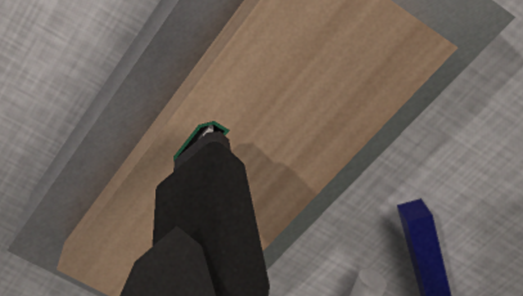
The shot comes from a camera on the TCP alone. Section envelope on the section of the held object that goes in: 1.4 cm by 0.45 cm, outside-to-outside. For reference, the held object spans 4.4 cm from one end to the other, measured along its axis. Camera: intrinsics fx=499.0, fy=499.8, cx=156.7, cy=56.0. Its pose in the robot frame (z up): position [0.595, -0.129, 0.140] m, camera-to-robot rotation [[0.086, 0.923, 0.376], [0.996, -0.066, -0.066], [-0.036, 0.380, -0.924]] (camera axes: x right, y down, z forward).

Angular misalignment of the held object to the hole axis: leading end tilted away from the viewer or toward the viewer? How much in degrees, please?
toward, 0.7 degrees
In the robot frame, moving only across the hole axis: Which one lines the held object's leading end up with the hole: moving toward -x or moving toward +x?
+x
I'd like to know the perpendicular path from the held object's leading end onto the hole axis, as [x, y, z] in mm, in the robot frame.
[5.3, 0.0, 0.0]
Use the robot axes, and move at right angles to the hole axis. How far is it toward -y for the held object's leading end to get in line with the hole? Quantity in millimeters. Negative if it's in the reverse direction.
0.0
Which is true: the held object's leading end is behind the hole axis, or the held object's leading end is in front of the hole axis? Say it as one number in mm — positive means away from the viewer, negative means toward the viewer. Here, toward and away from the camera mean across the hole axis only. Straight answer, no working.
-5.3
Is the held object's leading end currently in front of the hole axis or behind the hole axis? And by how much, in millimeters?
in front, 5.3 mm
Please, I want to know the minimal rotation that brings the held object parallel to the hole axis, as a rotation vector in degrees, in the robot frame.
[0, -1, 0]
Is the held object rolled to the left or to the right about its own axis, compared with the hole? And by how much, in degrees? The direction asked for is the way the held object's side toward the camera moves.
right, 11.0 degrees
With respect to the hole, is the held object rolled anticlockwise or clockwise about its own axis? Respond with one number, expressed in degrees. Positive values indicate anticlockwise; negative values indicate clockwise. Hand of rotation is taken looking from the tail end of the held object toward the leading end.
-11.0
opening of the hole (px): (197, 148)
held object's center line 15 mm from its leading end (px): (200, 197)
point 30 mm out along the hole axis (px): (204, 238)
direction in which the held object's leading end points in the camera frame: [0.04, -0.39, 0.92]
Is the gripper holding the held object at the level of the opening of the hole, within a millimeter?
no
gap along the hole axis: 9.8 mm
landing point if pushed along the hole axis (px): (196, 128)
